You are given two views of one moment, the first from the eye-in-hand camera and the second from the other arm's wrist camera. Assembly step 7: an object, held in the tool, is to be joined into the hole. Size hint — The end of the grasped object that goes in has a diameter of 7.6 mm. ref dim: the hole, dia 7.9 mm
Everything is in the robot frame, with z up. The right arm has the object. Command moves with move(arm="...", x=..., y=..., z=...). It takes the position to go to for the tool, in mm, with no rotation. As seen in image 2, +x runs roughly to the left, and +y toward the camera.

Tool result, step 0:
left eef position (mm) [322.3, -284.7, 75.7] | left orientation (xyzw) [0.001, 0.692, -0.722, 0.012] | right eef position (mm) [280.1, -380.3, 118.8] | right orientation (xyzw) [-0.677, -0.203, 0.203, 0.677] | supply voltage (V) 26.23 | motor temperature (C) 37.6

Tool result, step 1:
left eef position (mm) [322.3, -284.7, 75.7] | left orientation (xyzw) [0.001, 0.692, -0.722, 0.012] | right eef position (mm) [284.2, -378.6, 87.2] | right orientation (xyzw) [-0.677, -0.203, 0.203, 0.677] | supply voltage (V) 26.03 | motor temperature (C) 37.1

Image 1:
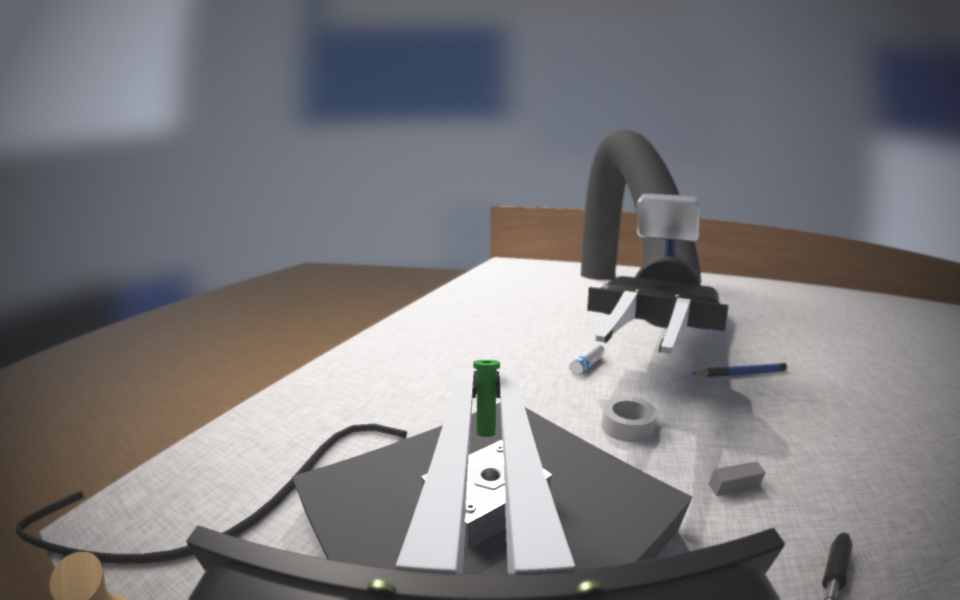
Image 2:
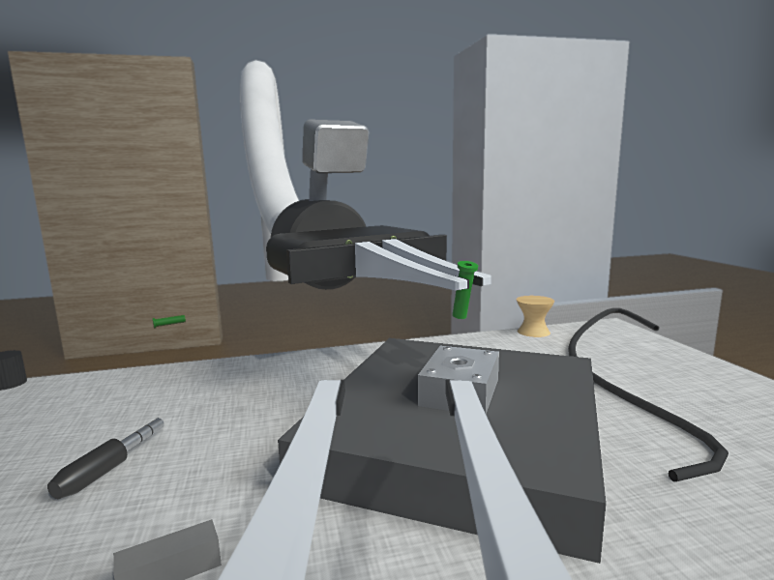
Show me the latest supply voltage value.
26.03 V
